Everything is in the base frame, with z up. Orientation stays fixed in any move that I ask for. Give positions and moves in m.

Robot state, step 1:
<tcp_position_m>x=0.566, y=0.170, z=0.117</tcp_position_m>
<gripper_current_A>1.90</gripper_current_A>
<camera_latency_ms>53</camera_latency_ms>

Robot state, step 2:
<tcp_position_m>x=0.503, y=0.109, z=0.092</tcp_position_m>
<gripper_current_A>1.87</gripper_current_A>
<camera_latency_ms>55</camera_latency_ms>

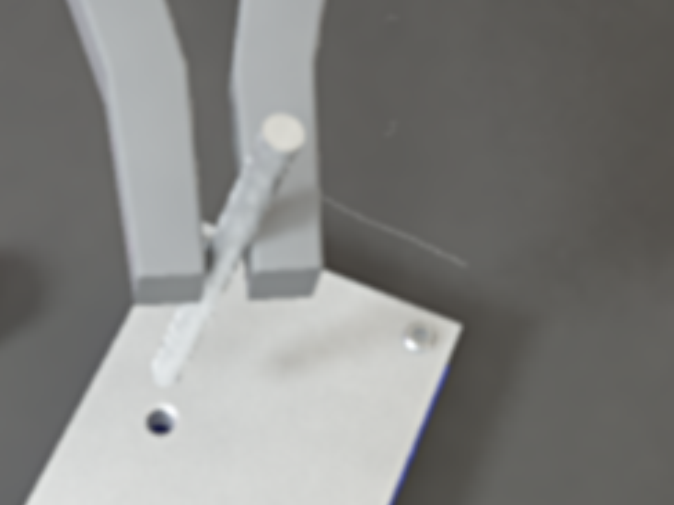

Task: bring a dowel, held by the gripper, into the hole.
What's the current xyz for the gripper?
x=0.503, y=0.109, z=0.092
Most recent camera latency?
55 ms
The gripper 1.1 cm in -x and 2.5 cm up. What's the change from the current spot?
x=-0.011, y=0.000, z=0.025
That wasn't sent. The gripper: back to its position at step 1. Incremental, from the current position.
x=0.063, y=0.061, z=0.025
